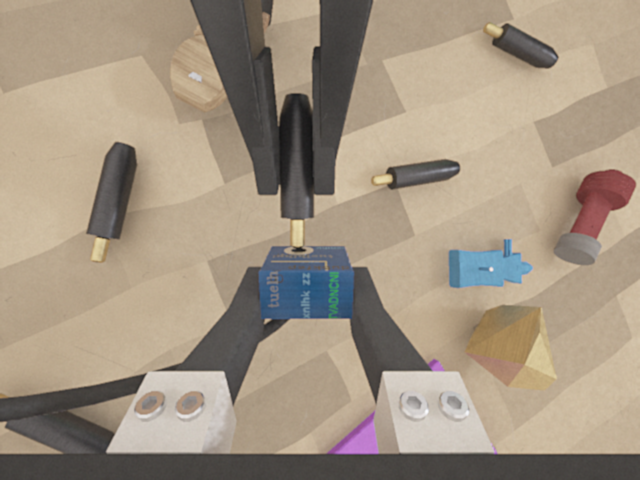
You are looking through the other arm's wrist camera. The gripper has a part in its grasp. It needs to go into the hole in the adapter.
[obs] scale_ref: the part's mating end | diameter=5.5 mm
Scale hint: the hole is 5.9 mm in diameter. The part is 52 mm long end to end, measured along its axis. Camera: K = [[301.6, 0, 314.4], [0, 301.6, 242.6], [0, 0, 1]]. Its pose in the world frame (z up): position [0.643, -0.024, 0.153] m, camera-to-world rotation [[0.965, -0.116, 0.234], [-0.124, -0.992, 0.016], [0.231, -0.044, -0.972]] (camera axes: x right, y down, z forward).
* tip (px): (297, 247)
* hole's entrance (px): (298, 250)
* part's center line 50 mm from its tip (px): (296, 103)
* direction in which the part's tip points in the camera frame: [-0.01, 0.98, 0.17]
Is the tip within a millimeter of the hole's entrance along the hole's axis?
yes
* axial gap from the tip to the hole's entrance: 0.8 mm
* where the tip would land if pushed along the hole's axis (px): (297, 249)
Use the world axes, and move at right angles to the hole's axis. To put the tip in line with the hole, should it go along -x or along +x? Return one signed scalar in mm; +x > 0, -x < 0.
0.2
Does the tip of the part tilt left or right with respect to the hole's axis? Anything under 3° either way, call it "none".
none
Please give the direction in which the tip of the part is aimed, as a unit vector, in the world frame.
[-0.08, -0.97, -0.21]
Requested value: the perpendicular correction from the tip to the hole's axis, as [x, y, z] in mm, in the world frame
[0.2, -0.5, 1.4]
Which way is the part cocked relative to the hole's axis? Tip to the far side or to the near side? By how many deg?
near side, 6°
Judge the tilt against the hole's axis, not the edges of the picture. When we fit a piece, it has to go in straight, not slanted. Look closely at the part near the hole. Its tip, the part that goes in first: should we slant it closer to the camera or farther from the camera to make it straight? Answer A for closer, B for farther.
B
